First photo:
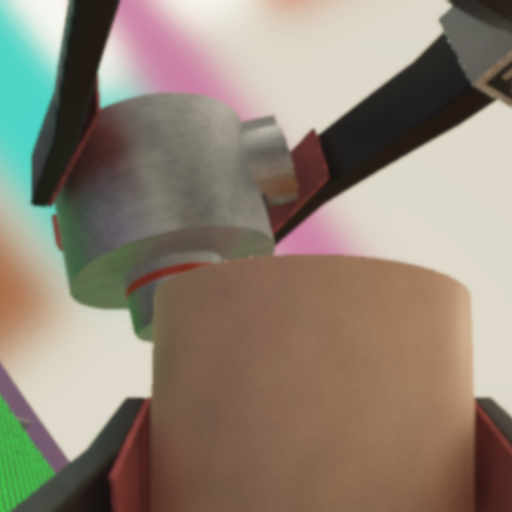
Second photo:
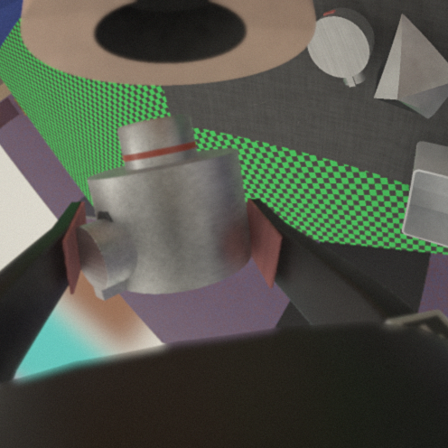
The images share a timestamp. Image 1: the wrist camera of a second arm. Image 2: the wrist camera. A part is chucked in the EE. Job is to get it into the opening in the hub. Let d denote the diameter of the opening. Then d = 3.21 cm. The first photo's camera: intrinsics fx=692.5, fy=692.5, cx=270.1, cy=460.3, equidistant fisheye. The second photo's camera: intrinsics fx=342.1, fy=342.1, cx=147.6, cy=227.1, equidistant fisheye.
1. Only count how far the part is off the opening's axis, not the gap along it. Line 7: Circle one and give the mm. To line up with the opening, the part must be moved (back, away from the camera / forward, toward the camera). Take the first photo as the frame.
Forward, toward the camera, 52.2 mm
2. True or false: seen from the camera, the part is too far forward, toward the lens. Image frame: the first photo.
False
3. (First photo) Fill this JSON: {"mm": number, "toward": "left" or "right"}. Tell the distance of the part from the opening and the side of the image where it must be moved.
{"mm": 30.3, "toward": "right"}
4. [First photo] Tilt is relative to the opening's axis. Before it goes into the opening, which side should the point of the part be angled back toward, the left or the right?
It should be angled back toward the left.
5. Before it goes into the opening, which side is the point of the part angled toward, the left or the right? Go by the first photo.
It's angled toward the right.
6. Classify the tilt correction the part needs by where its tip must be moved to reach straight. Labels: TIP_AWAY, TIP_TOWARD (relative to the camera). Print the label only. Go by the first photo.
TIP_AWAY
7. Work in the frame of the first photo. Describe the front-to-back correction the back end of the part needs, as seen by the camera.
Leaning toward the camera
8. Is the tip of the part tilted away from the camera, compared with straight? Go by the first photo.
No
